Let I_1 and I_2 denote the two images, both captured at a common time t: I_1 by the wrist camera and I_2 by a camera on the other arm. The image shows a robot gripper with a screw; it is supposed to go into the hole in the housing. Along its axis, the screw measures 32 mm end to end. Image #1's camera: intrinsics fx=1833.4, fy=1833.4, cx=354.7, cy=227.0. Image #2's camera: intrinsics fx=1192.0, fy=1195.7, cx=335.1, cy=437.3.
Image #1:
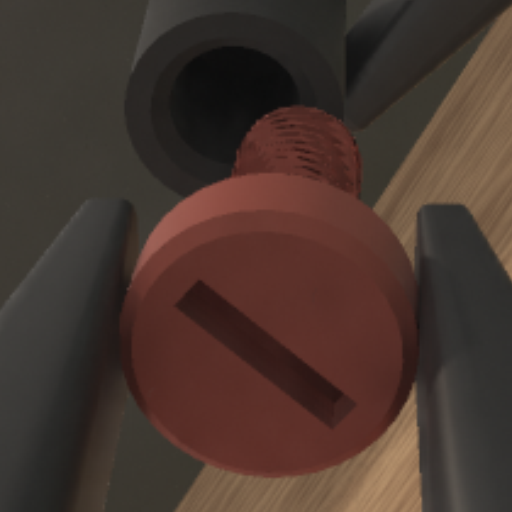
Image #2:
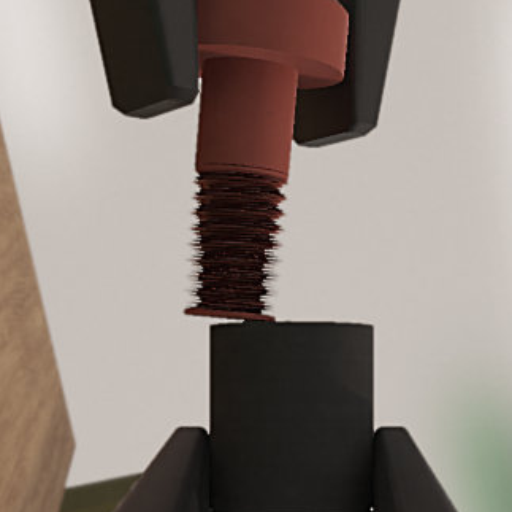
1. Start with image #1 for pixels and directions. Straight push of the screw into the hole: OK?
No. Tilt the screw's tail end 3° to the right and 5° further from the camera, pivoting on its tip. Move the screw 5.5 mm to the left and 3.3 mm nearer to the camera. Then slide it straight in.
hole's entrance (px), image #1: [234, 114]
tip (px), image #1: [300, 162]
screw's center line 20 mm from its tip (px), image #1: [281, 271]
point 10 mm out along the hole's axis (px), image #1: [226, 174]
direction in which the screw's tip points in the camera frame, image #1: [0.04, -0.41, 0.91]
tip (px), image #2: [229, 319]
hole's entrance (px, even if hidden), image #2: [291, 325]
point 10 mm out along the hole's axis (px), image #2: [291, 228]
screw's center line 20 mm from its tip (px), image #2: [245, 122]
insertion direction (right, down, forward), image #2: [0.00, 1.00, 0.04]
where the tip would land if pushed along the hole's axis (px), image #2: [229, 325]
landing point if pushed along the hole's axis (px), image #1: [300, 158]
